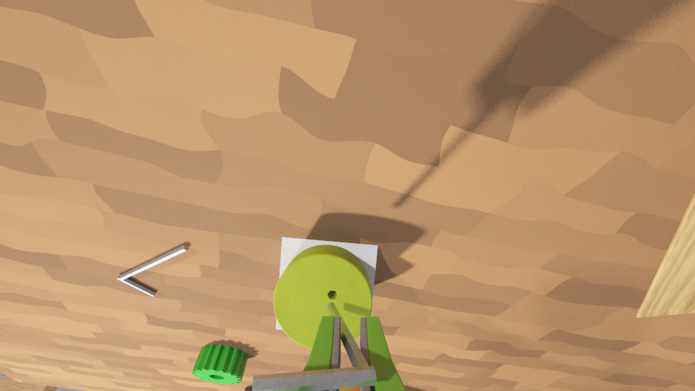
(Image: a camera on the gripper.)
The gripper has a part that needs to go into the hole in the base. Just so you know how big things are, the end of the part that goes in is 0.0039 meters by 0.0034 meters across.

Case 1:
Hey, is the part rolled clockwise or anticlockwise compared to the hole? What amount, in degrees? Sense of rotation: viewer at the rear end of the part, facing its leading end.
Hard to tell from this view: somewhere between 2 degrees clockwise and 28 degrees anticlockwise. A closer look or another angle would help.
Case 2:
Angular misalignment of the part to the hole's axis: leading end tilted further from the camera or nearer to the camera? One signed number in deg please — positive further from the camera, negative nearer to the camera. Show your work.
Leading end at x=331, y=306
50 mm back along its center line: x=350, y=346
If it were straight, that would be at x=319, y=384
The difference has a component of 39.0 px nearer to the camera
At about 3.38 px/mm, that's 39.0 / 3.38 = 11.5 mm
Its rear end leans asin(11.5 / 50) = 13° that way, so its leading end points further from the camera
Answer: 13
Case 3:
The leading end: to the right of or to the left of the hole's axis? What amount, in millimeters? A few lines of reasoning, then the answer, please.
Leading end at x=331, y=306, hole at x=332, y=295
Gap along the axis ≈ 9.3 mm
Pushed straight in, it lands at x=332, y=297
Its miss has a component of 0.5 px to the right
Scale that way ≈ 2.11 px/mm
Offset = 0.5 / 2.11 = 0.2 mm
Answer: right, 0.2 mm
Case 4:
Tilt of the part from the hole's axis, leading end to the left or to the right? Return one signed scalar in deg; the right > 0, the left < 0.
-8
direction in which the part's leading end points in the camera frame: [-0.16, 0.13, 0.98]
